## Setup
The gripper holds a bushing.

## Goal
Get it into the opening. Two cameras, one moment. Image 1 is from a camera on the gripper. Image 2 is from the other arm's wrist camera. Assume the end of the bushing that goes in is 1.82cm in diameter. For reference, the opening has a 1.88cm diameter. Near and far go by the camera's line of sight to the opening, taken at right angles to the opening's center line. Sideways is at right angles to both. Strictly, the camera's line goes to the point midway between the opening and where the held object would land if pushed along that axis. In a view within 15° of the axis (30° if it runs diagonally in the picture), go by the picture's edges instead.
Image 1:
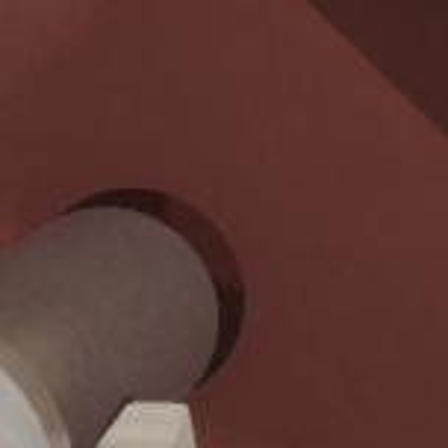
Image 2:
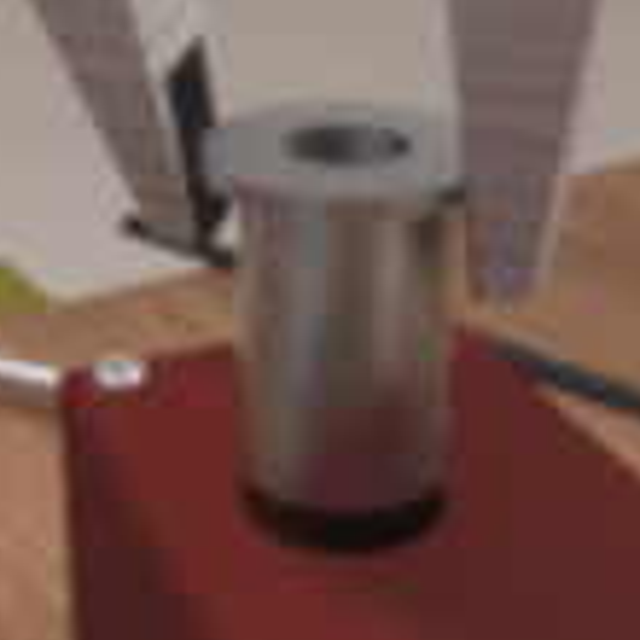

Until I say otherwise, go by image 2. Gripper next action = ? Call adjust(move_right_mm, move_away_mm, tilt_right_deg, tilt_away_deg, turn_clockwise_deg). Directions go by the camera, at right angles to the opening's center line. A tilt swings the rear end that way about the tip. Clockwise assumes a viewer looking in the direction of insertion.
adjust(0.0, 0.0, 0, 0, 0)
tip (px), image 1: (109, 315)
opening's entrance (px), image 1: (135, 296)
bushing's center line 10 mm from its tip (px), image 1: (40, 368)
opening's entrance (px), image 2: (342, 495)
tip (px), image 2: (342, 455)
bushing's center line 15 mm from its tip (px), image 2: (345, 302)
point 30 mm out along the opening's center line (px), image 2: (347, 185)
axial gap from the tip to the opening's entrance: 4.2 mm
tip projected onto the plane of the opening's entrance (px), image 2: (342, 495)
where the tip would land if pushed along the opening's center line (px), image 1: (134, 296)
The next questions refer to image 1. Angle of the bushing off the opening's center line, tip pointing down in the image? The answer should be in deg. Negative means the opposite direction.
0
